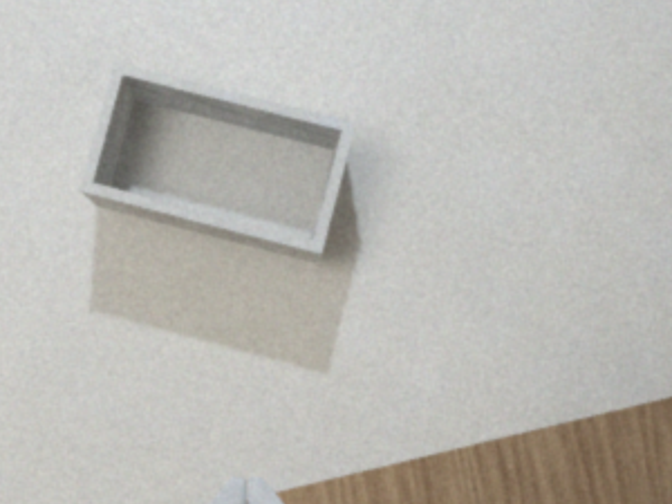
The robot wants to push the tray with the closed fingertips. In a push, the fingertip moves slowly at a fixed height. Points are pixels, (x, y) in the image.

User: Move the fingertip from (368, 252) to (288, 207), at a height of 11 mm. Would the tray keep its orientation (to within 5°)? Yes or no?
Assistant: Yes
